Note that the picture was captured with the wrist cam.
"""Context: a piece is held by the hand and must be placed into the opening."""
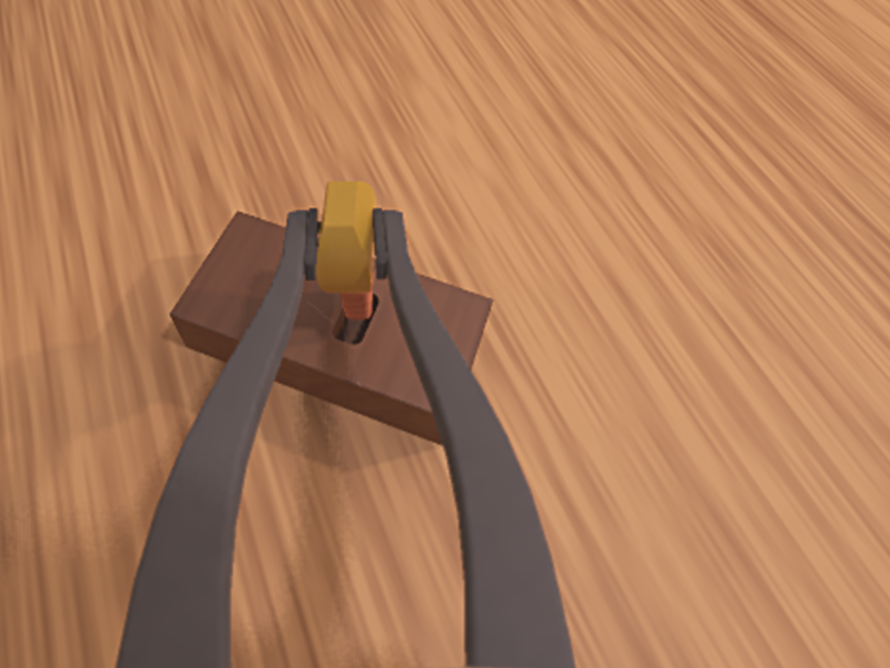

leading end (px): (359,296)
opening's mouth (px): (356,316)
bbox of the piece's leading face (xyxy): [345, 274, 373, 319]
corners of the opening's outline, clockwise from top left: (353,286), (381,296), (359,347), (329,336)
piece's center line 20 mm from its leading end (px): (350,251)
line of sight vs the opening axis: 27.3°
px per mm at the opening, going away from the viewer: 3.3
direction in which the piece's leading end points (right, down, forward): [0.06, 0.60, 0.80]
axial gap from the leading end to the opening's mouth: 8 mm
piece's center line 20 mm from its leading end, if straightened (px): (361,255)
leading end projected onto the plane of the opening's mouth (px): (359,309)
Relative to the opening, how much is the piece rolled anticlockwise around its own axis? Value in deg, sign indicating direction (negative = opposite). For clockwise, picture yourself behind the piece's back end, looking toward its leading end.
18.6
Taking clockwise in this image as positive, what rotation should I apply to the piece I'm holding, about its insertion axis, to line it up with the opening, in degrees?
+18.6°
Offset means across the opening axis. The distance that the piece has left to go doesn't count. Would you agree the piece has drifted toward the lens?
No
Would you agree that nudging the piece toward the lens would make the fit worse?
No
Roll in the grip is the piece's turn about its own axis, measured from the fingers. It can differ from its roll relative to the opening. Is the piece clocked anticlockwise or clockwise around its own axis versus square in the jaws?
clockwise
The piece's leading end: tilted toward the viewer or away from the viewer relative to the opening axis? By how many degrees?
3.4° toward
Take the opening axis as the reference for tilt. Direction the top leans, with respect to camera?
Away from the camera.
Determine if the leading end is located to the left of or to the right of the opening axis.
right
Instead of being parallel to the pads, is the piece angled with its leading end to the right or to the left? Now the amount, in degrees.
6.9° right
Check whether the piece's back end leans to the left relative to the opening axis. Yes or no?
yes
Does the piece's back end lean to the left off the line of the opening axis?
yes
